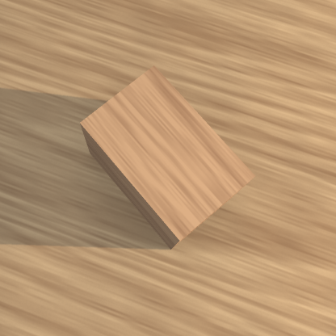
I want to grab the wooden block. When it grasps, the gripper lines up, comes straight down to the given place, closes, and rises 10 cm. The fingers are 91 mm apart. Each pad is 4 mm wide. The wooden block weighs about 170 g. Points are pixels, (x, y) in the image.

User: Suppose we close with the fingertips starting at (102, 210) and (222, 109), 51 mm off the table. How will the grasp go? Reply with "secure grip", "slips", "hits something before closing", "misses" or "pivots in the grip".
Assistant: secure grip
